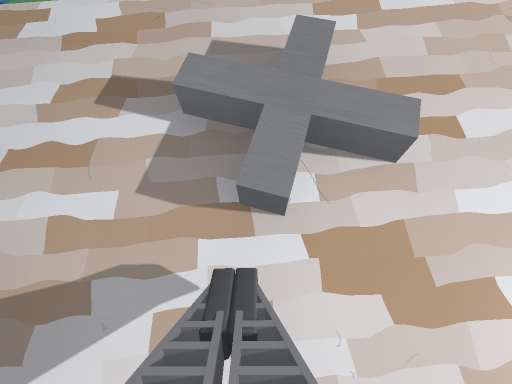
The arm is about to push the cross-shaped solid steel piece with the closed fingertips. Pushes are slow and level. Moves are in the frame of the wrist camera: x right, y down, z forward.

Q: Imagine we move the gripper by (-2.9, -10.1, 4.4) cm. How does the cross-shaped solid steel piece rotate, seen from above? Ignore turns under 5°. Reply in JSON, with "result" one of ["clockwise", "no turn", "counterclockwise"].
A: {"result": "clockwise"}
